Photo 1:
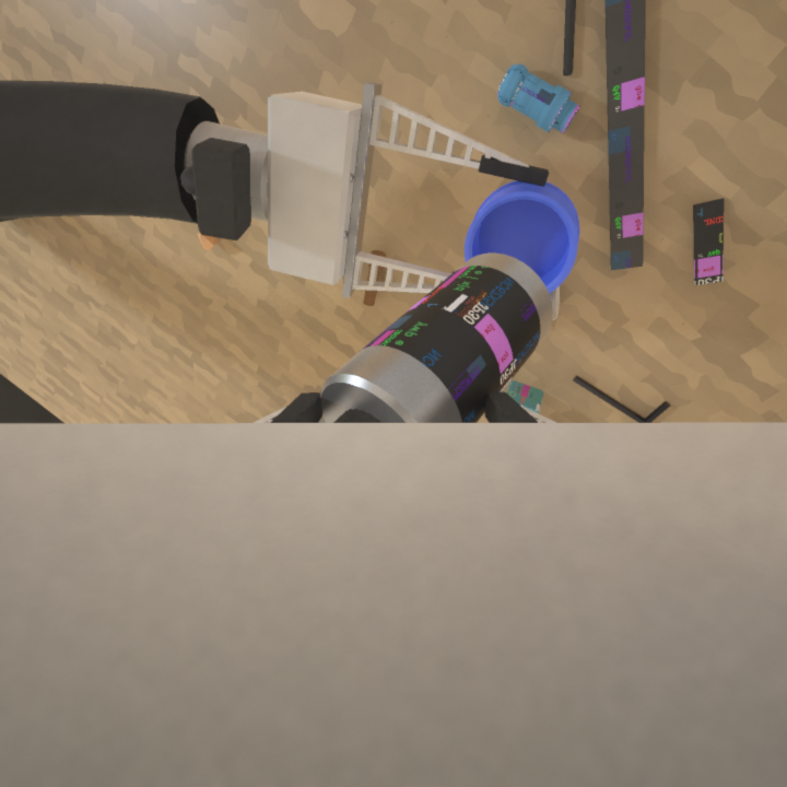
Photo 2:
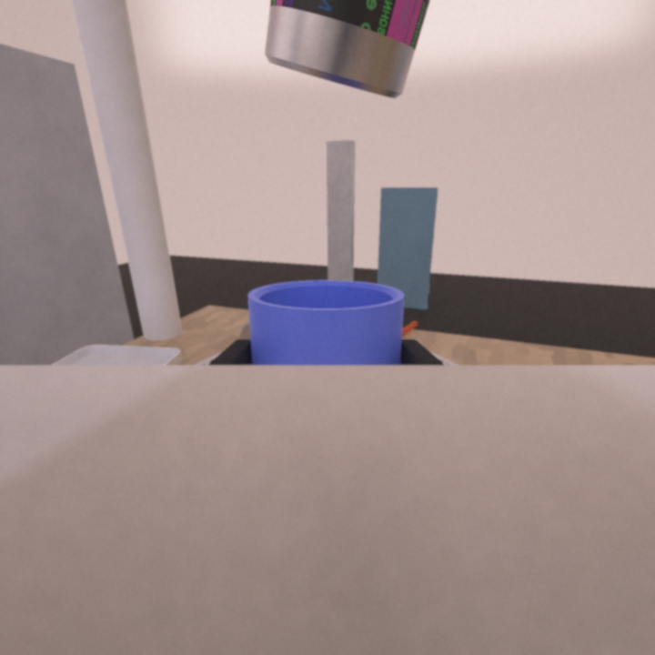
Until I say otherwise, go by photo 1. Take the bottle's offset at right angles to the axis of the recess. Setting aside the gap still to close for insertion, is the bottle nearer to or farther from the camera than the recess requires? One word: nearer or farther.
farther
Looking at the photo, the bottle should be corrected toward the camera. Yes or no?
Yes
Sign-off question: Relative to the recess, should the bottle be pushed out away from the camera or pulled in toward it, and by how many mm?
In toward the camera, 2.7 mm
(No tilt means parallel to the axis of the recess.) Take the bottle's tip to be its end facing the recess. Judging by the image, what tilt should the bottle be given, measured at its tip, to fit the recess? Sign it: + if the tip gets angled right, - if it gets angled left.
-17°
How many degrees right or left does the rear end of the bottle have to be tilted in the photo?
17° right.
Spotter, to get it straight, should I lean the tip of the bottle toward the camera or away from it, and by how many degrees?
Away from the camera, 14°
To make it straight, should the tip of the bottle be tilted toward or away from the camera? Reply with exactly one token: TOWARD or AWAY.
AWAY
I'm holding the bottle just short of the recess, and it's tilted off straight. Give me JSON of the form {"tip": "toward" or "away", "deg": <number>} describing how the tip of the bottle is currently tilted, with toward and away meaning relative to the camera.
{"tip": "toward", "deg": 14}
